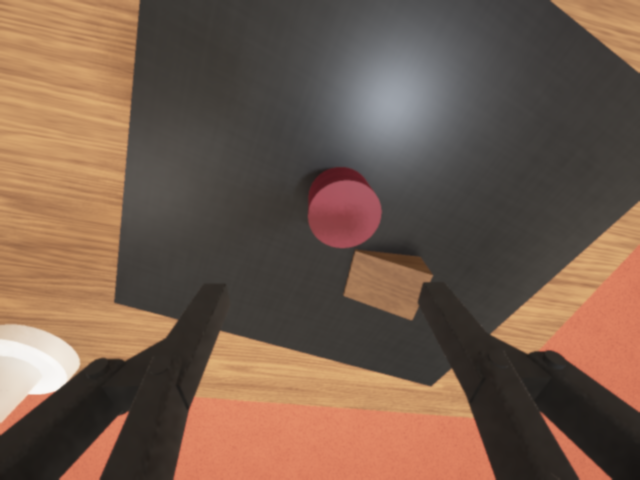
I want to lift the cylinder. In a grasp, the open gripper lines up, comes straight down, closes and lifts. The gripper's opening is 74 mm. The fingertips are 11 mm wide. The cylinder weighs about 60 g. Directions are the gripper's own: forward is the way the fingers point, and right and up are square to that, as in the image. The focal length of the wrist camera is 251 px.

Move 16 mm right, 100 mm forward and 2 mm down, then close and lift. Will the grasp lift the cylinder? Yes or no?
Yes

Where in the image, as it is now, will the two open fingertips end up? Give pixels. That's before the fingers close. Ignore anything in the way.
(290, 203) and (390, 204)

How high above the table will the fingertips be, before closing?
14 mm
